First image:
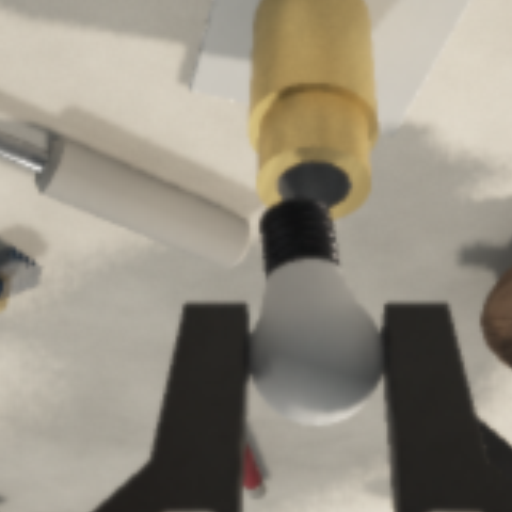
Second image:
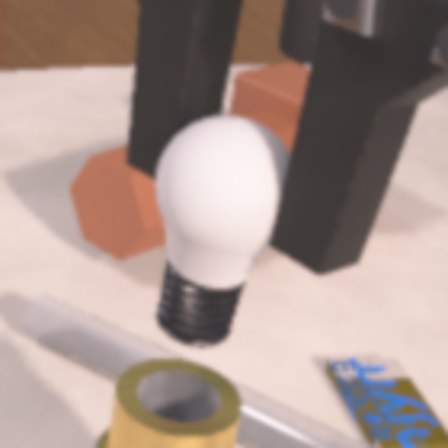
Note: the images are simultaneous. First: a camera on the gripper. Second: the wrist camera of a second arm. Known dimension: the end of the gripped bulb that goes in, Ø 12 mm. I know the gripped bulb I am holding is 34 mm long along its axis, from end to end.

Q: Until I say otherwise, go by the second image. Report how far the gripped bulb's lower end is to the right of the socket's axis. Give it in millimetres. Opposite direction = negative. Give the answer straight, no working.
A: 0.0

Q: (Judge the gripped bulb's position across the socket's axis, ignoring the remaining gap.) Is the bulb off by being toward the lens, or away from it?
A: Away from the lens, 5.0 mm.

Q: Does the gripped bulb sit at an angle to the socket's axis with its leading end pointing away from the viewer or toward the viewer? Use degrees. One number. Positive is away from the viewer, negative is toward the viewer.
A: 7

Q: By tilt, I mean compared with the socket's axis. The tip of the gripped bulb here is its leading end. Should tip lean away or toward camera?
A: toward

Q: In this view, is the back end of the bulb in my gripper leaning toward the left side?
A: No

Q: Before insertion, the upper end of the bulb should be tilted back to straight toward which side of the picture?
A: Left
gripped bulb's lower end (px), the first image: (295,218)
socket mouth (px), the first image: (313,186)
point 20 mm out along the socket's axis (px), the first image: (315,282)
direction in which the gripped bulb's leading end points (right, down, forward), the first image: [-0.13, -0.81, 0.57]
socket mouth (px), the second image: (179,395)
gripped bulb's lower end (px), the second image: (192,323)
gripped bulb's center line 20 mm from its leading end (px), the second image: (220,215)
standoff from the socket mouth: 10.1 mm
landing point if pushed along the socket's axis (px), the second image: (182,377)
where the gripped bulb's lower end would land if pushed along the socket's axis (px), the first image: (295,171)
